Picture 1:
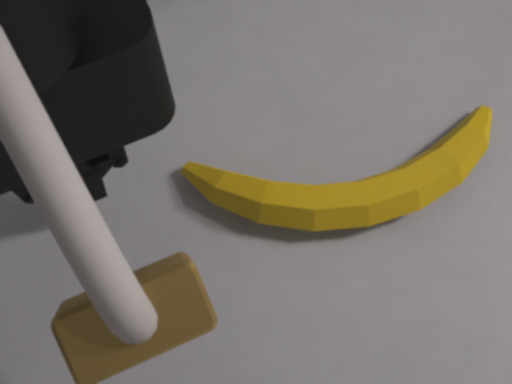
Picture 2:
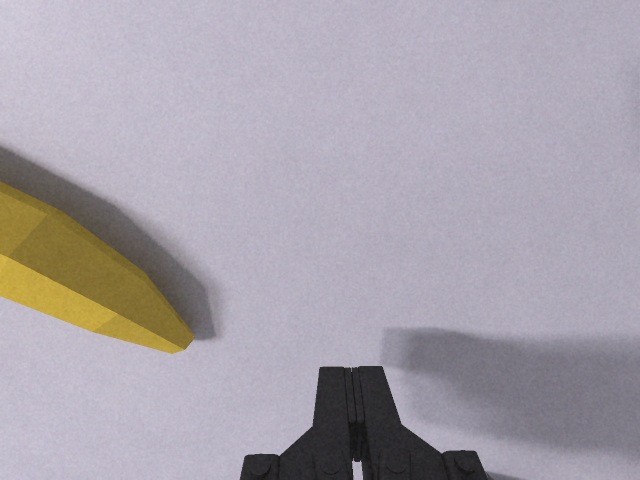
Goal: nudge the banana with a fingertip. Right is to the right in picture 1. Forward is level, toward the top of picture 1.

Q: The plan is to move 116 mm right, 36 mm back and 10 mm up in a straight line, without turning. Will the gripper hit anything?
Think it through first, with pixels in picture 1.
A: Path of the gripper's tip: (86, 188) to (313, 244)
Height above the table: 22 mm to 32 mm
Nothing is in the way.
Answer: No
